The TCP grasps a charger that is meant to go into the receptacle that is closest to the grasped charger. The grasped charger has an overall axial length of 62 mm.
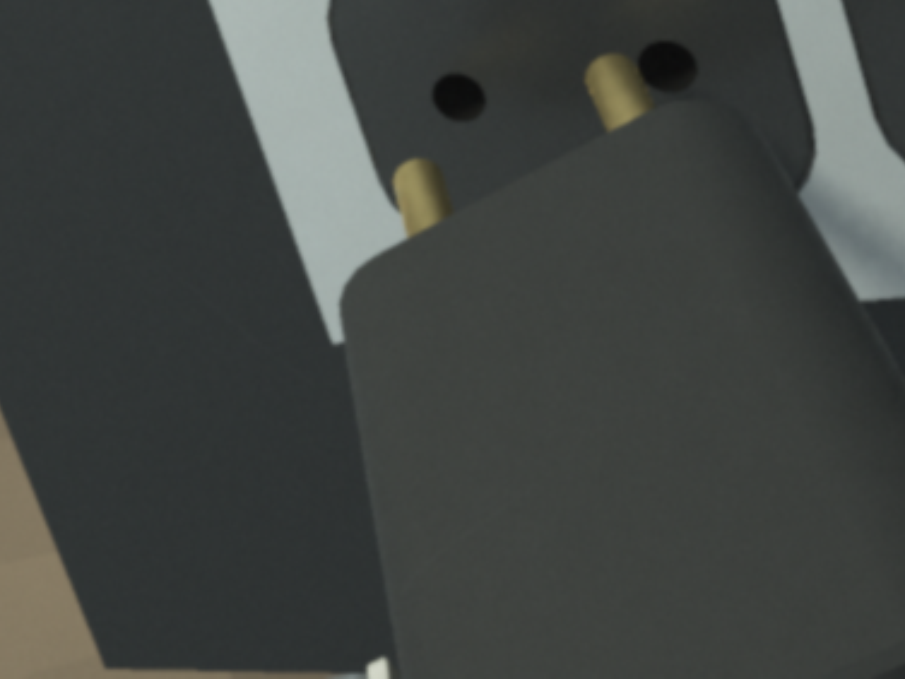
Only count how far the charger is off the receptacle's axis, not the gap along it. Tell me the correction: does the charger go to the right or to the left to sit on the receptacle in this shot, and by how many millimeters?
To the right, 2.6 millimeters
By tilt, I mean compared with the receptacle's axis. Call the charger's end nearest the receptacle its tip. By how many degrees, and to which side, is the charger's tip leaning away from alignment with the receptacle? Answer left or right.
23 degrees, left
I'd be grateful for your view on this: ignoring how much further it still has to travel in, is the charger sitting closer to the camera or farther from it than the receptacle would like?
farther
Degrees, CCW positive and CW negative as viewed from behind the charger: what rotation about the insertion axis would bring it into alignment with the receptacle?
-13°
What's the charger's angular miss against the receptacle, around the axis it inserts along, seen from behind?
13 degrees counterclockwise
